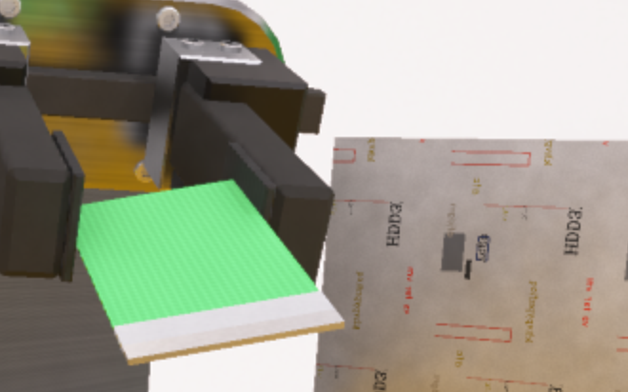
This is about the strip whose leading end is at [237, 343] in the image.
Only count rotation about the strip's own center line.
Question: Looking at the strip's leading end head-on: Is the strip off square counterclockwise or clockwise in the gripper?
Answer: Counterclockwise
